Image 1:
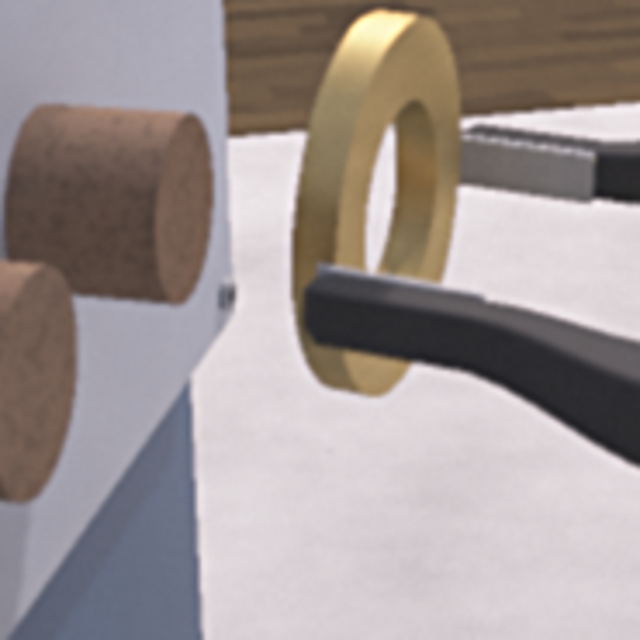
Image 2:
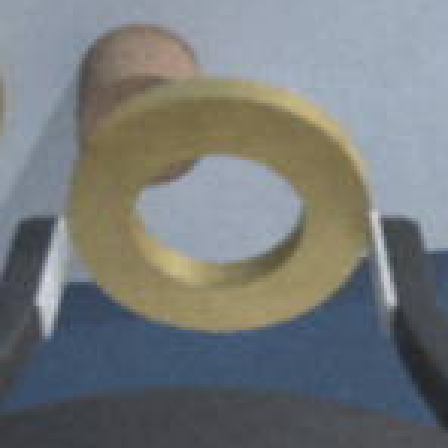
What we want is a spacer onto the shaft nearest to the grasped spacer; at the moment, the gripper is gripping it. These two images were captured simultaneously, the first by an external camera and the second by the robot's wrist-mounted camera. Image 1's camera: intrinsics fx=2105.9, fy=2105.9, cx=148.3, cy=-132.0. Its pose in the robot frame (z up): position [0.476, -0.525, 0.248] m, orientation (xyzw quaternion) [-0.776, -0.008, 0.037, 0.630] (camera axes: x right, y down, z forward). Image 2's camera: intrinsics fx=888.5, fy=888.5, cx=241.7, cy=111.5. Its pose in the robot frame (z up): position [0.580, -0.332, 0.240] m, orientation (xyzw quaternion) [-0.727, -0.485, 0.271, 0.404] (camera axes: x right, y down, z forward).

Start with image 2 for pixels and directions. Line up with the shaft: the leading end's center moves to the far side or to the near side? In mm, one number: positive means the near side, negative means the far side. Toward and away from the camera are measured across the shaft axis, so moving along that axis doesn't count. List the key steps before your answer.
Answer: Image 2: leading end at (219, 201), shaft at (143, 133)
Image 1: leading end at (359, 199), shaft at (186, 208)
Let g be the gap along the axis, d the offset away from image 2's camera, and s the offset to the right in image 2
s ≈ 10.3 mm
In image 2 it looks 10.5 mm out along the axis: 0.54 g + 0.84 d - 0.06 s = 10.5
In image 1 it looks 19.7 mm out along the axis: 0.95 g + 0.13 d + 0.27 s = 19.7
Solving: g = 17.5 mm, d = 2.0 mm
Answer: 2.0

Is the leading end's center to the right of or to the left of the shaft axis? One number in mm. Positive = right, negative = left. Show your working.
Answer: Leading end at (219, 201), shaft at (143, 133)
Gap along the axis ≈ 17.5 mm
Pushed straight on, it lands at (208, 136)
Its miss has a component of 64.0 px right
Scale that way ≈ 6.22 px/mm
Offset = 64.0 / 6.22 = 10.3 mm
Answer: 10.3

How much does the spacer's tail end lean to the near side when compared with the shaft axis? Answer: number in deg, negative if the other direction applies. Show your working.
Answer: If it were straight, the spacer would be seen about 38° from end-on
It's seen about 39° from end-on
Its tail end leans 39 - 38 = 1° to the far side, so its leading end points to the near side
Answer: -1

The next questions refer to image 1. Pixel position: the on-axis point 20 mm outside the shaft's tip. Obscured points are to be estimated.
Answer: (360, 222)

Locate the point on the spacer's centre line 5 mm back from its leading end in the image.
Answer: (401, 205)

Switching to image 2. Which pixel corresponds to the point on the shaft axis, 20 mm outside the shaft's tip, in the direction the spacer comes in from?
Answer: (147, 210)

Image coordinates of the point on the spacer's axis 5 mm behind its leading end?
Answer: (218, 224)

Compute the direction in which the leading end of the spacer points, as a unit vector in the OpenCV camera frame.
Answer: [0.00, -0.55, 0.83]

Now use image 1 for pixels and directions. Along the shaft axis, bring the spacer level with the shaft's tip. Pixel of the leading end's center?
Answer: (213, 188)
